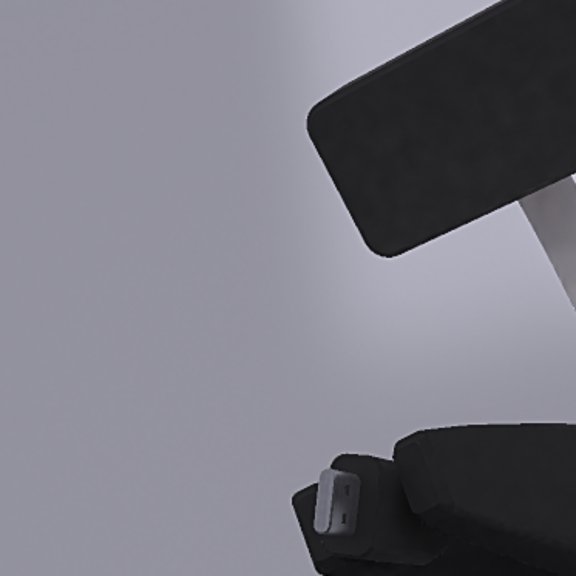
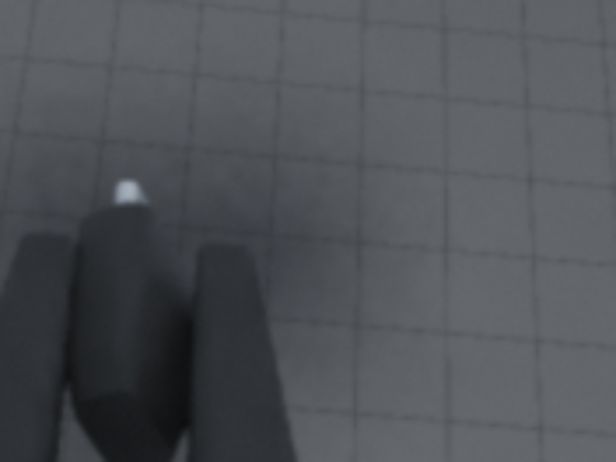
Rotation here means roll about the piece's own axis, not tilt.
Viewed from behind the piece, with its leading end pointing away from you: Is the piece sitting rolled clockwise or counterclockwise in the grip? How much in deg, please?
29° counterclockwise
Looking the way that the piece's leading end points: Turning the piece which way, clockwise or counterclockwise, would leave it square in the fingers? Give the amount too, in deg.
29° clockwise
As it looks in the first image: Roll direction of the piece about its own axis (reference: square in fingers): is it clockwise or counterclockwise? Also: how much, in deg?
29° clockwise
